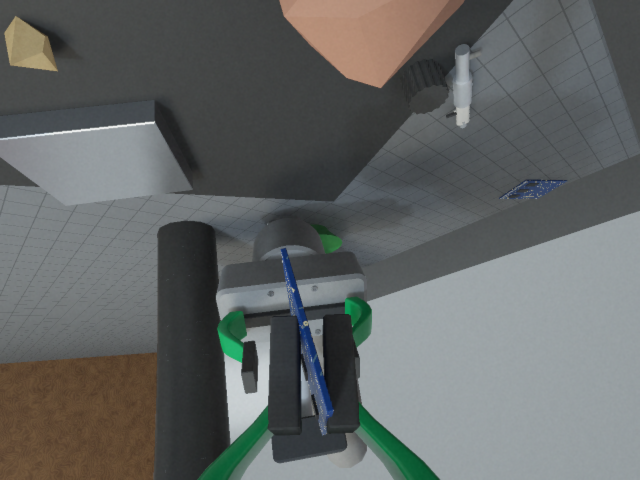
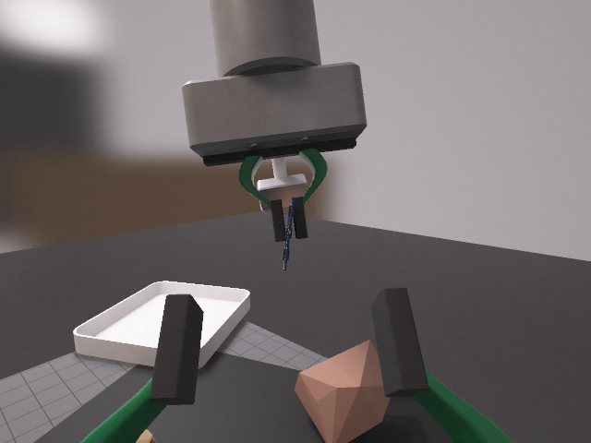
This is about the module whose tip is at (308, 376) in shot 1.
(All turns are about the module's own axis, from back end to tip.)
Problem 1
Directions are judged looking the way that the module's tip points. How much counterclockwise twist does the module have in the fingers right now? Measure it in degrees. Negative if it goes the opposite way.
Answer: 15
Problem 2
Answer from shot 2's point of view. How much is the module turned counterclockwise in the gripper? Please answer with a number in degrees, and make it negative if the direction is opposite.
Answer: -15
